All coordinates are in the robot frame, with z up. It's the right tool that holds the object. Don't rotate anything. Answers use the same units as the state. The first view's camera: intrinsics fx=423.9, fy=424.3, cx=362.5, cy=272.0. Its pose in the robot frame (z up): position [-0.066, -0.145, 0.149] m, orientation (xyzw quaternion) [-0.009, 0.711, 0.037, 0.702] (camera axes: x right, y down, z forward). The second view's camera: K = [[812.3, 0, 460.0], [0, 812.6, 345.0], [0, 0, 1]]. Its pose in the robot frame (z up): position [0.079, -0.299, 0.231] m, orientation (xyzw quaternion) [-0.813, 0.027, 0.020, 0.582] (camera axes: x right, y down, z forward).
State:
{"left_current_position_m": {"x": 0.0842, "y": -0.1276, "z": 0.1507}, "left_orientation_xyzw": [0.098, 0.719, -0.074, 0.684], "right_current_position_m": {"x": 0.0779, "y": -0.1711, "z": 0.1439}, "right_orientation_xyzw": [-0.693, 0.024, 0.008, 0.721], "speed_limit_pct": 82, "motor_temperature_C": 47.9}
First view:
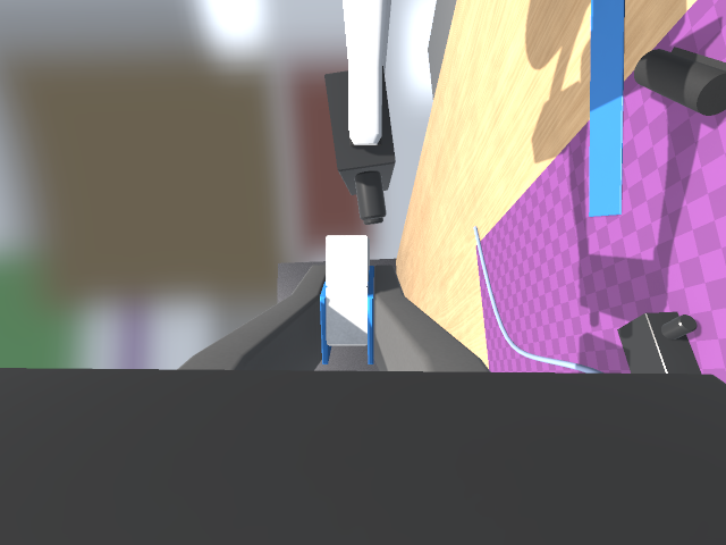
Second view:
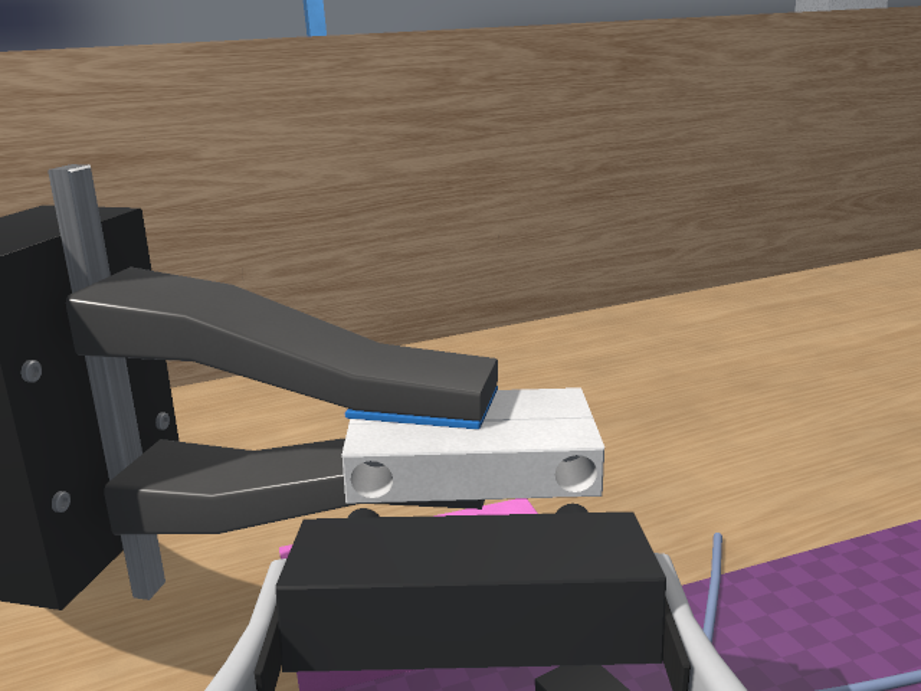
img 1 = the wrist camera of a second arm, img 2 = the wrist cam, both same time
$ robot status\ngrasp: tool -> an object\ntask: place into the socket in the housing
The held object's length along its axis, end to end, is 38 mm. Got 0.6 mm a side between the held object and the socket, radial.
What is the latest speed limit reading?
82%
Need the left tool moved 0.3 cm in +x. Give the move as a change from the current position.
{"x": 0.0030, "y": 0.0000, "z": 0.0000}
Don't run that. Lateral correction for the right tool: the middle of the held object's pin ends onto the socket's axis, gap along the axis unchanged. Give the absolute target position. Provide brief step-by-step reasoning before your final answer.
Now at {"x": 0.0779, "y": -0.1711, "z": 0.1439}
Move by {"x": 0.0019, "y": -0.0003, "z": 0.0073}
x: 0.0779 + 0.0019 = 0.0798
y: -0.1711 - 0.0003 = -0.1714
z: 0.1439 + 0.0073 = 0.1512
=> {"x": 0.0798, "y": -0.1714, "z": 0.1512}
